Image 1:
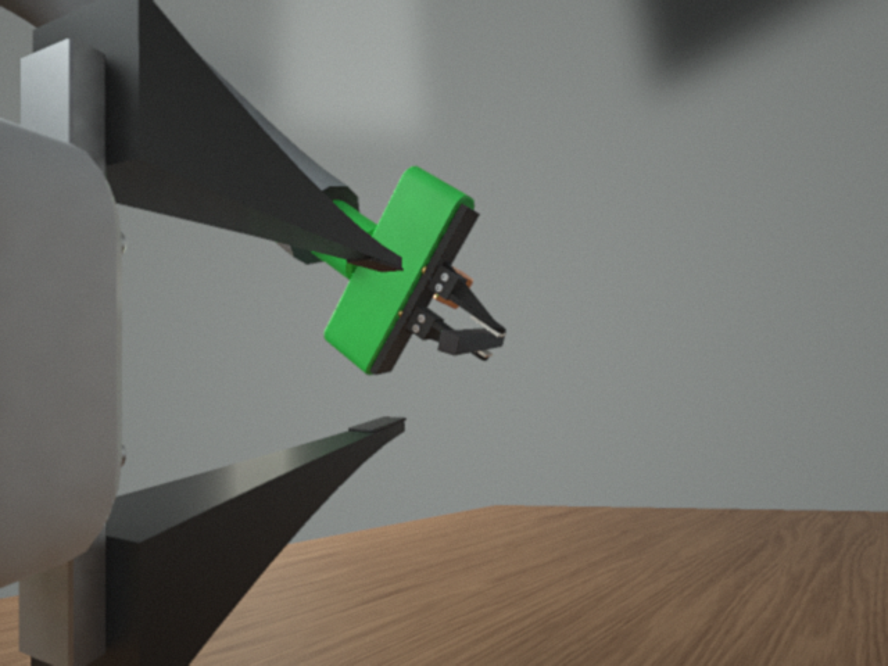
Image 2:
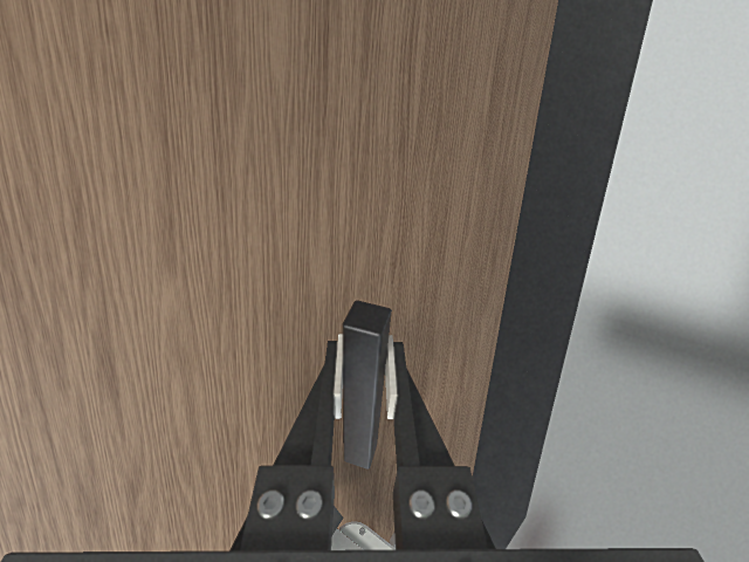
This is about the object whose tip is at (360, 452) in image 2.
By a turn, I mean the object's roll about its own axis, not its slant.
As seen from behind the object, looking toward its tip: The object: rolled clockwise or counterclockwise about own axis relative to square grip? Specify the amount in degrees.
clockwise, 18 degrees
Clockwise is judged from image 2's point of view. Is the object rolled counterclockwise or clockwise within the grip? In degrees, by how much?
clockwise, 18 degrees
